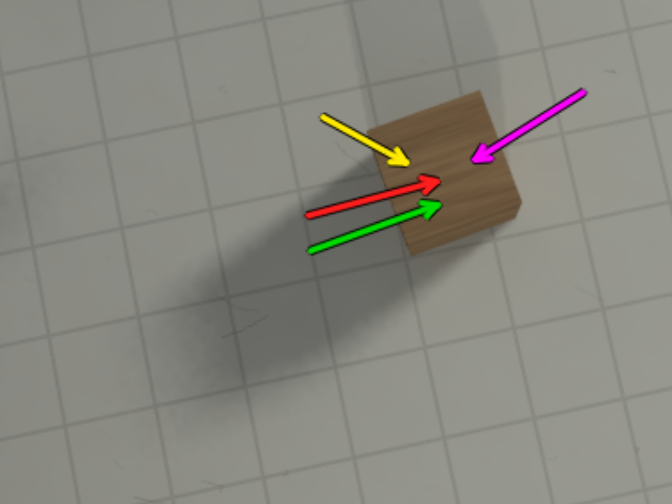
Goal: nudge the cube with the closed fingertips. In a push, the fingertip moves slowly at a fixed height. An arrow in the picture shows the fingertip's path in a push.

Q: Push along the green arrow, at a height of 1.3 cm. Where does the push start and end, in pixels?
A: From (310, 250) to (437, 204)

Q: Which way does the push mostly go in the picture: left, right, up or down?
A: right

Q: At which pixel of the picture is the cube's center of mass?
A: (443, 176)

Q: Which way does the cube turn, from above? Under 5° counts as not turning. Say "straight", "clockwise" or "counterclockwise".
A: counterclockwise
